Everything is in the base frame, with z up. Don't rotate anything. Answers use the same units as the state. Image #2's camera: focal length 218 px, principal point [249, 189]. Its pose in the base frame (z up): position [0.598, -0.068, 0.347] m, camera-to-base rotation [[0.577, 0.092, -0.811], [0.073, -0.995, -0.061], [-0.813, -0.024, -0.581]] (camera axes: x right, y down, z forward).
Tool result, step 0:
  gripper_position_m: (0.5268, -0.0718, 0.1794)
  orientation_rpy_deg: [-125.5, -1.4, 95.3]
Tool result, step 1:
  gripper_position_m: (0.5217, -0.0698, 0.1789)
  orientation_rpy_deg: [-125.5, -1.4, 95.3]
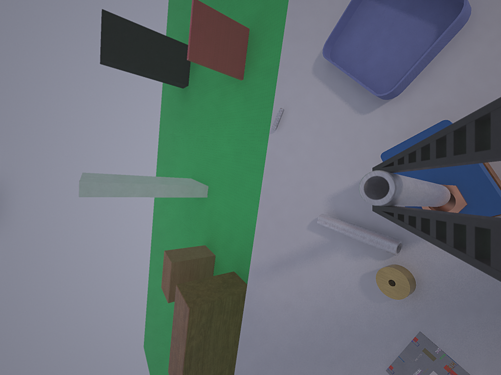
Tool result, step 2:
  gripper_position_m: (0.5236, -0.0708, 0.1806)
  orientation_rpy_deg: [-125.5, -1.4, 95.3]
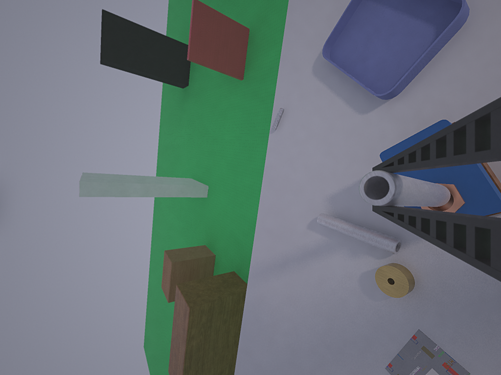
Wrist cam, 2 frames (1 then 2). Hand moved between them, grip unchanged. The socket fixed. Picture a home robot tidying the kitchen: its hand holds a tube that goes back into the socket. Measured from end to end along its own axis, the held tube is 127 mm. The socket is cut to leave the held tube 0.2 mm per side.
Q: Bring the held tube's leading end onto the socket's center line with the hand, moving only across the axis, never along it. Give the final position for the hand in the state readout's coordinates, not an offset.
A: (0.5245, -0.0752, 0.1806)
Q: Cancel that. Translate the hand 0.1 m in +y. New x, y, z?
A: (0.5236, 0.0292, 0.1806)
